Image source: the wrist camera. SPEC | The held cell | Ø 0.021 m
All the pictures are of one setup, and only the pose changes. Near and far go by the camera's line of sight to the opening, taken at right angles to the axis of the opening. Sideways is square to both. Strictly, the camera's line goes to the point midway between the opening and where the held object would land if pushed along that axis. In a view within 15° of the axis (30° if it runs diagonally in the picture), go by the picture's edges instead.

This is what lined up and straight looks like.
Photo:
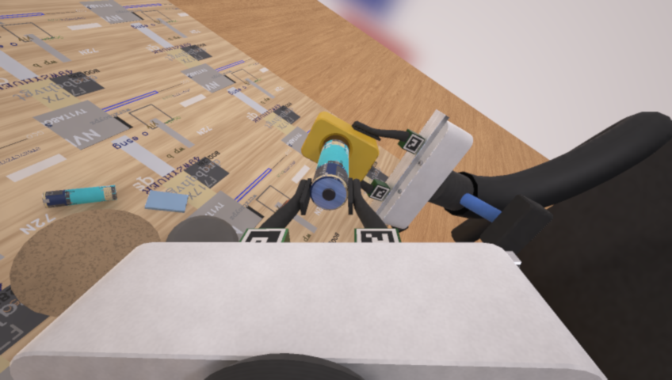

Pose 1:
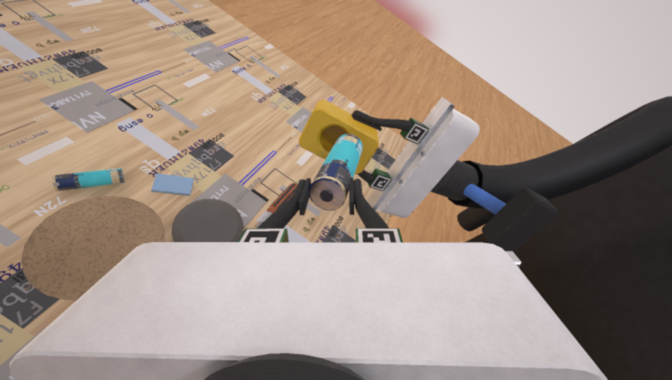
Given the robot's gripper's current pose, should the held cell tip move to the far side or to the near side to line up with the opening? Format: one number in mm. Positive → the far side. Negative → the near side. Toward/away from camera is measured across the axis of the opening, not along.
-0.6
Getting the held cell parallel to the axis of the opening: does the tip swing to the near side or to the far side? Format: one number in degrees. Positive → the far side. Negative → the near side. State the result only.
1
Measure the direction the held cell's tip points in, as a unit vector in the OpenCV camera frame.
[0.21, -0.49, 0.85]

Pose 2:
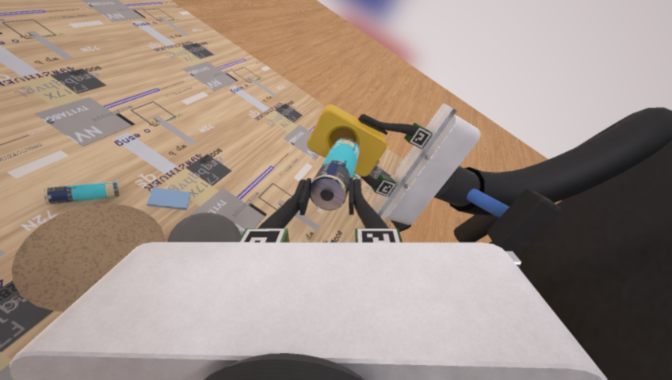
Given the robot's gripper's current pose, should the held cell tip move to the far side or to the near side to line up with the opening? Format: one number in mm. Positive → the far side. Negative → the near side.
-4.3
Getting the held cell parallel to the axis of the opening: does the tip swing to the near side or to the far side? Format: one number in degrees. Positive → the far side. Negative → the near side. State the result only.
2
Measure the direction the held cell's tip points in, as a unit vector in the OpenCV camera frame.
[0.17, -0.44, 0.88]

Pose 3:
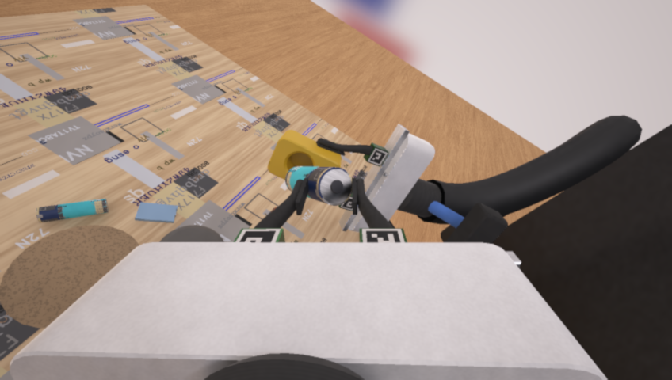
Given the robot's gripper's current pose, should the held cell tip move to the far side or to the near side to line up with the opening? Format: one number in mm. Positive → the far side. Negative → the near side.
-0.2
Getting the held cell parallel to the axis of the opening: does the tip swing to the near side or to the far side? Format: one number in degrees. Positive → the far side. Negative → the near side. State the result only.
-31
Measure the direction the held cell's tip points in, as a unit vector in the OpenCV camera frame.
[-0.42, -0.06, 0.91]

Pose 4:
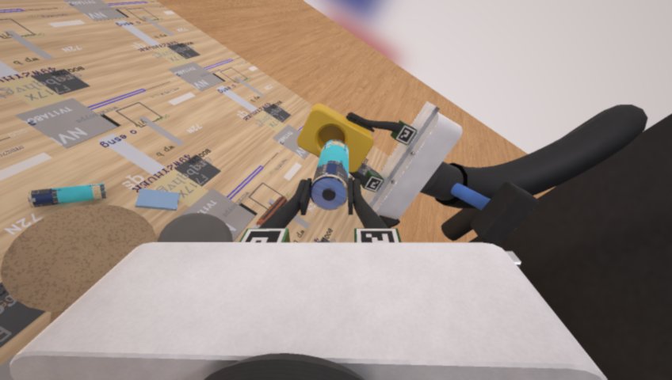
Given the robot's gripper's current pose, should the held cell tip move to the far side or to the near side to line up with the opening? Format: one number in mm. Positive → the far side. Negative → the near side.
-5.5
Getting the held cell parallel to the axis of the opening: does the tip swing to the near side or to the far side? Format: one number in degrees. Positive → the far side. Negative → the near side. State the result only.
0
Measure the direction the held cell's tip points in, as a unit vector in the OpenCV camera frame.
[0.04, -0.42, 0.90]

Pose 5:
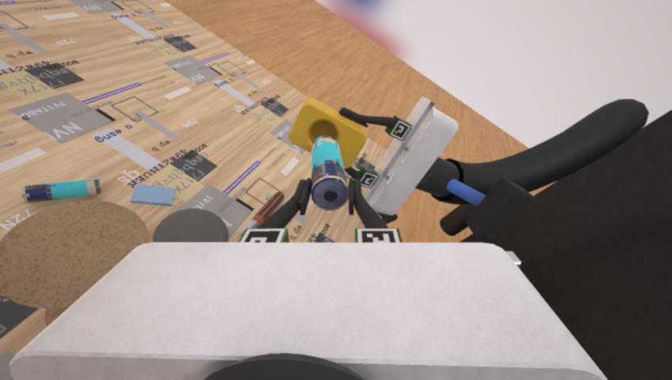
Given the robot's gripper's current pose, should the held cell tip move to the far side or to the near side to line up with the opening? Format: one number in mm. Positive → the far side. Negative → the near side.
-5.9
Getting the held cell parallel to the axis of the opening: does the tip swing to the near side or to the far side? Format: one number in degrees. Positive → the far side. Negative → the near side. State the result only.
1
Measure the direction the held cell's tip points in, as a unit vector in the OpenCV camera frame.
[-0.08, -0.47, 0.88]

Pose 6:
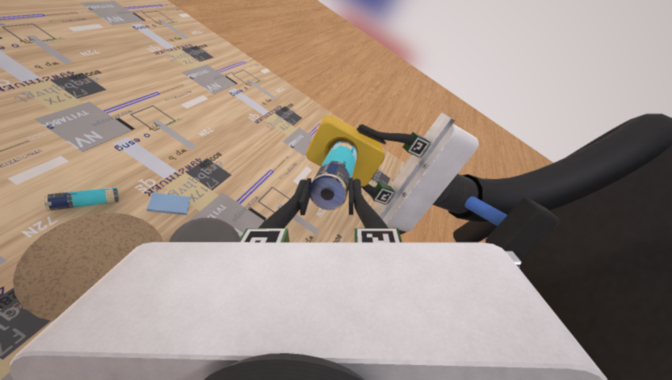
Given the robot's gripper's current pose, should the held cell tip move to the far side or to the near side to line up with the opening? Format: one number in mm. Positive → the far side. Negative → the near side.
1.1
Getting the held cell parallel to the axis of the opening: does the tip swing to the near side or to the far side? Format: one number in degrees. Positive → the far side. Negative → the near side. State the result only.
-1
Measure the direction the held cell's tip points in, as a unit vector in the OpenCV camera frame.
[0.15, -0.40, 0.90]
